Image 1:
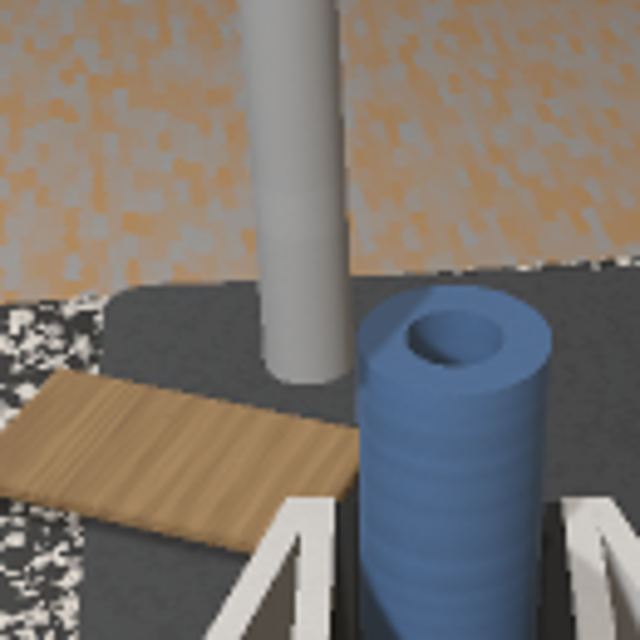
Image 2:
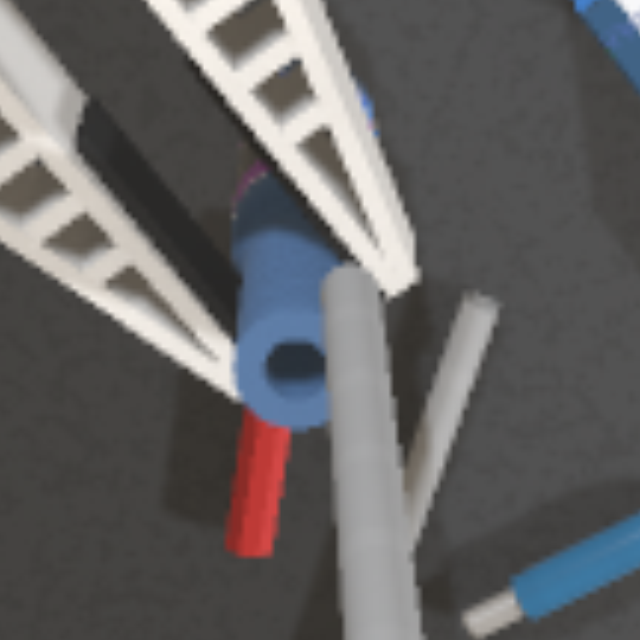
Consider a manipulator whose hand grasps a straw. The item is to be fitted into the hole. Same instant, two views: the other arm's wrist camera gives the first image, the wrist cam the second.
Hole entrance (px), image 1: (454, 337)
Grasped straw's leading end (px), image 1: (309, 359)
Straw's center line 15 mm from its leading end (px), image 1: (298, 172)
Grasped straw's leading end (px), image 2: (350, 292)
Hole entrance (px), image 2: (296, 370)
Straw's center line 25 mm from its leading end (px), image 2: (358, 382)
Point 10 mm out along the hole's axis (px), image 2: (294, 406)
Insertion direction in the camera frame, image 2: [0.00, -0.48, 0.88]
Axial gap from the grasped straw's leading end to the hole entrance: 1 mm
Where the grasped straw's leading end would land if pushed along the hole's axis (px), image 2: (350, 289)
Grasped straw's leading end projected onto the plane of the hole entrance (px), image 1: (310, 370)

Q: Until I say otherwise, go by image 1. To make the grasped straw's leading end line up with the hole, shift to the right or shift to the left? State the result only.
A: Right

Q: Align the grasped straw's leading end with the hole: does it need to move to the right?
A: Yes

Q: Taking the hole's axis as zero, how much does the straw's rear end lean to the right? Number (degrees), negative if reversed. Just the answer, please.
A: -2

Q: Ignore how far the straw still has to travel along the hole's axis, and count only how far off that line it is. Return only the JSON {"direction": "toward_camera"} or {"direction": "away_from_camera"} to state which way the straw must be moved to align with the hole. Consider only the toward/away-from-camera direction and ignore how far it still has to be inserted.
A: {"direction": "away_from_camera"}

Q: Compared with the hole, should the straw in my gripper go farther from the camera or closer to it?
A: It should go farther from the camera.

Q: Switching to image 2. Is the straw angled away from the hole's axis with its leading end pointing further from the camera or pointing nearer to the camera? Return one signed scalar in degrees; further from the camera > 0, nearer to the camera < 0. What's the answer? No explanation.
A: 0
